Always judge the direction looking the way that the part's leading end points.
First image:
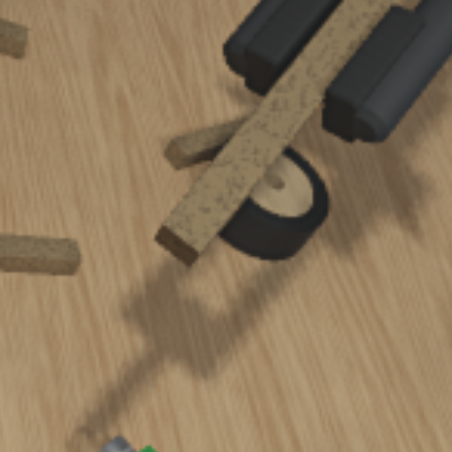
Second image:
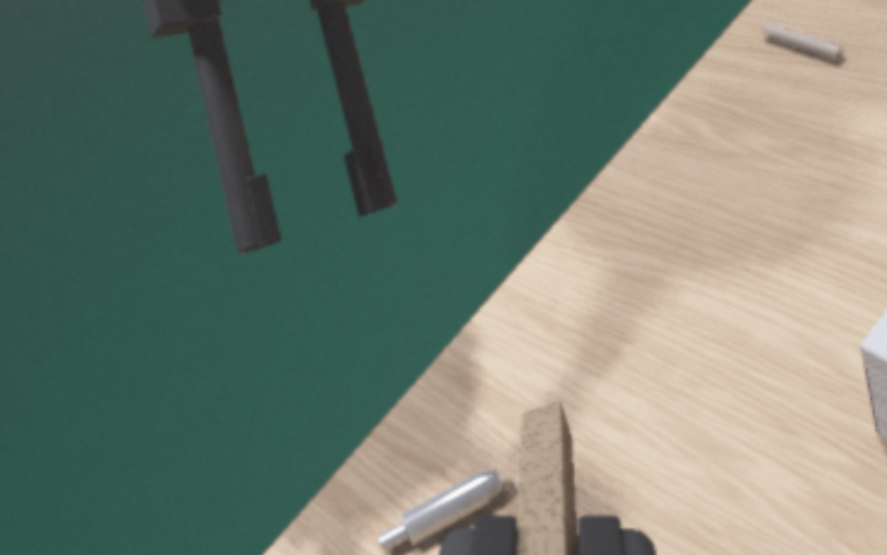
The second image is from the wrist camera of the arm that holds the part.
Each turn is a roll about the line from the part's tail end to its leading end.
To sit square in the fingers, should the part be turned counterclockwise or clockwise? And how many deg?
Clockwise, 17.7°
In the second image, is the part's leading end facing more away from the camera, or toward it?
Away
